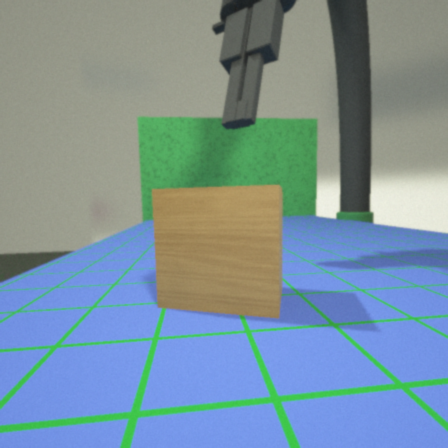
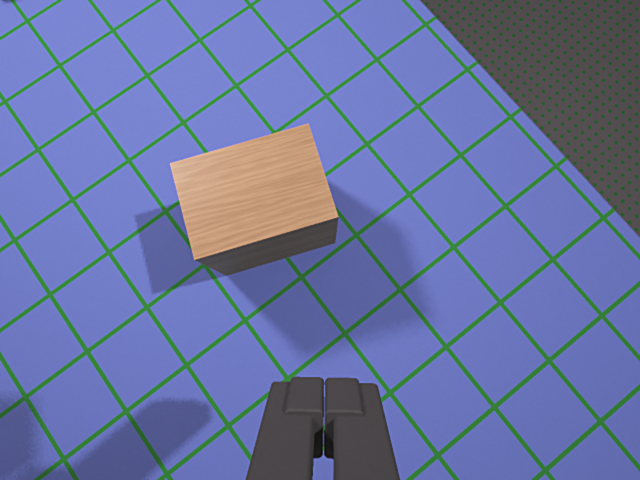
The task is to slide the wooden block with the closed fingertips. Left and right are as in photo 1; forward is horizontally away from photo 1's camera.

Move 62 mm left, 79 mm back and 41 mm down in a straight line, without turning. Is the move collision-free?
Yes.
